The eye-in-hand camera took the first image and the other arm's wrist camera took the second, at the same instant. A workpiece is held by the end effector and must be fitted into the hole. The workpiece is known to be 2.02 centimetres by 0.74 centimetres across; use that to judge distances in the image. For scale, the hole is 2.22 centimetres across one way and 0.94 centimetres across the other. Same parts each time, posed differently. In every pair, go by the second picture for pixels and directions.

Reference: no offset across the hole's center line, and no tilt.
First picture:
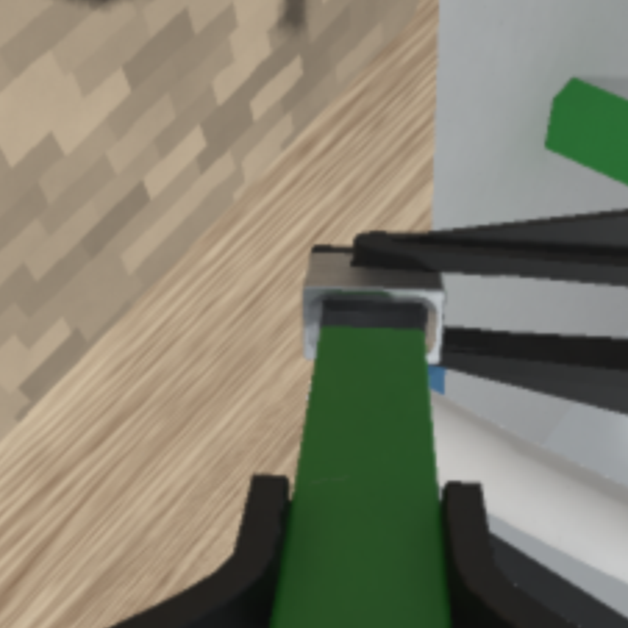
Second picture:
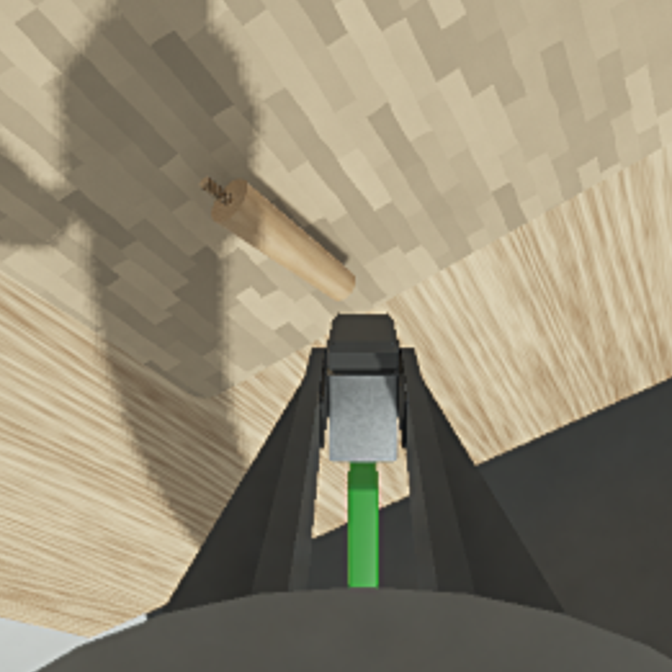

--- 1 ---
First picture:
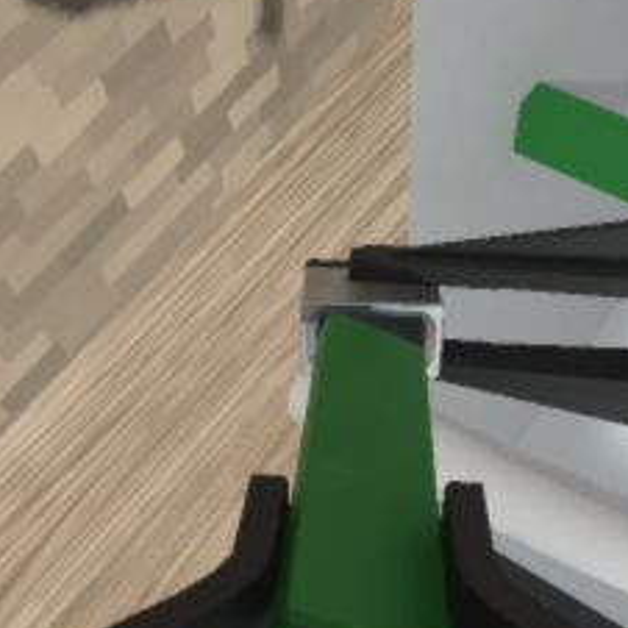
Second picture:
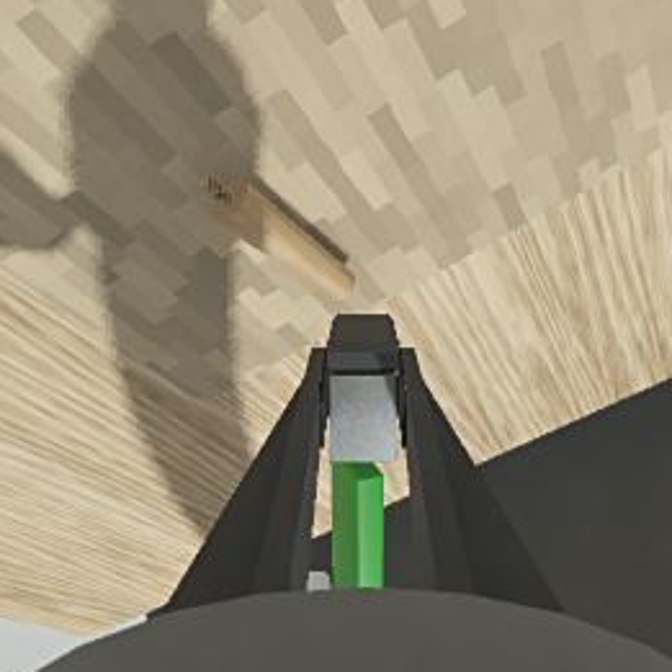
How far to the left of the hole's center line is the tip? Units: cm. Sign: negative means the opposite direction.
0.19

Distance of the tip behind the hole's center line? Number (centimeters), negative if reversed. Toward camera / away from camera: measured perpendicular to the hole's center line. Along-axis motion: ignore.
0.01

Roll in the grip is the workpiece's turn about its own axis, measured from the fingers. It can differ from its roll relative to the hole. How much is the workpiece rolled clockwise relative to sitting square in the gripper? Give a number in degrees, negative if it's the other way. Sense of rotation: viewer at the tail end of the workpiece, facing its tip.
21
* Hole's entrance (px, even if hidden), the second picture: [363, 436]
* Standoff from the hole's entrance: 0.54 cm
